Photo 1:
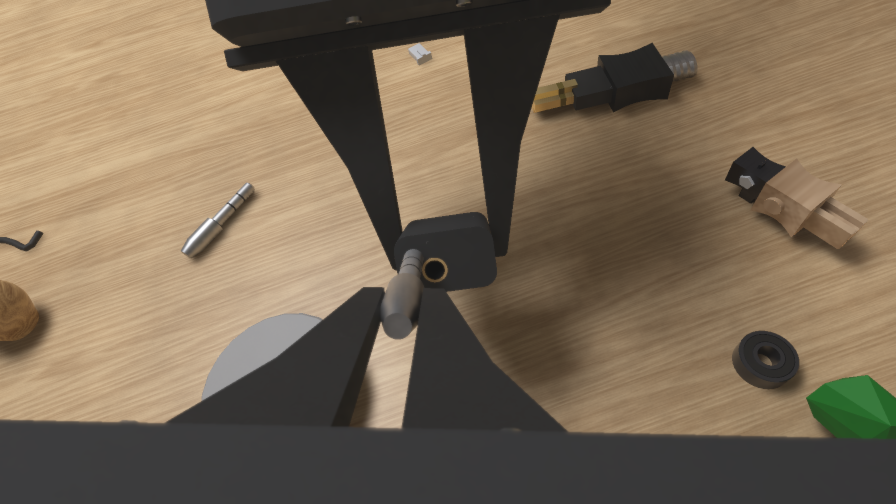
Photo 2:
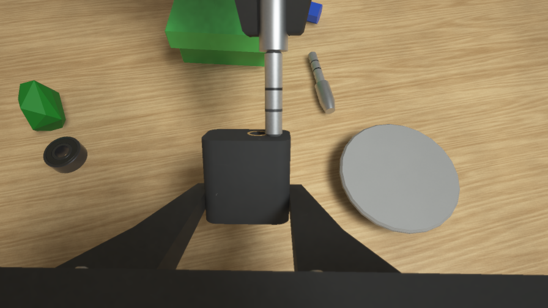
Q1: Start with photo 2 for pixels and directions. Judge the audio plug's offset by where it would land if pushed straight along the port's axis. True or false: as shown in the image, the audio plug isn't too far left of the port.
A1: True
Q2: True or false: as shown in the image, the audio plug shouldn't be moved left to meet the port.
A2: False
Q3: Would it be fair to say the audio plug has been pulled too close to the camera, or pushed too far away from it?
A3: pulled
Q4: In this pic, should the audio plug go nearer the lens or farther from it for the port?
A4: Farther
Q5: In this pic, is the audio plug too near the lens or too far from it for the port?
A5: Too near
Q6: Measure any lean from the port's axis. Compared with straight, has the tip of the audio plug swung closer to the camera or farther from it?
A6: closer
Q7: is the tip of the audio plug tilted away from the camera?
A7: no
